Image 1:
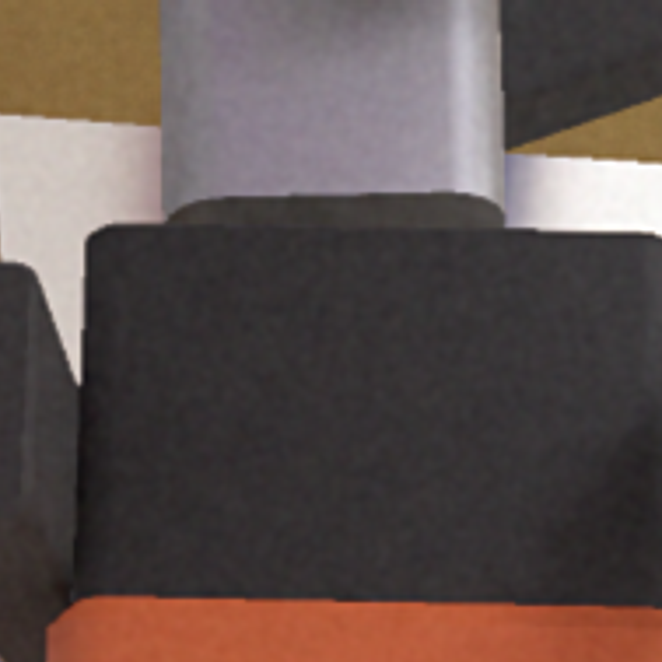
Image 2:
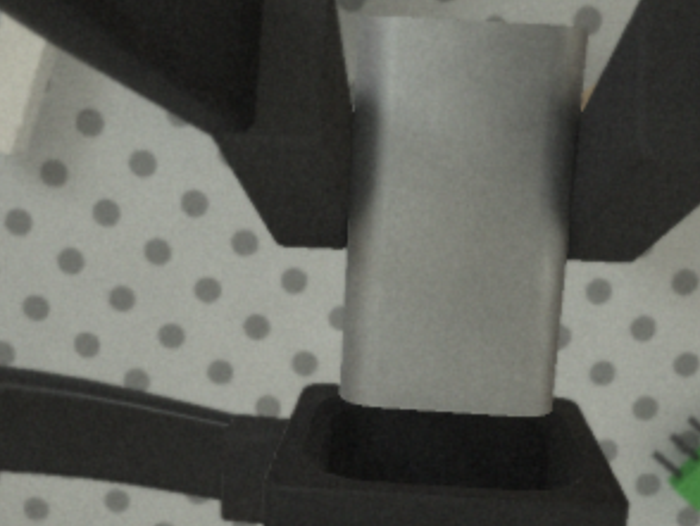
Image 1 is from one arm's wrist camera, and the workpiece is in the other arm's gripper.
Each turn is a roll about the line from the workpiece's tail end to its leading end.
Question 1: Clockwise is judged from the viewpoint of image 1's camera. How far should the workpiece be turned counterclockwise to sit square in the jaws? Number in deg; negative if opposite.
0.0

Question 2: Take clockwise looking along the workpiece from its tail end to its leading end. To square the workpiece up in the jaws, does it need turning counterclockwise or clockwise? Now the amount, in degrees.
0.0 degrees

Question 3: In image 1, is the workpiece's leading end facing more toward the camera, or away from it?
toward
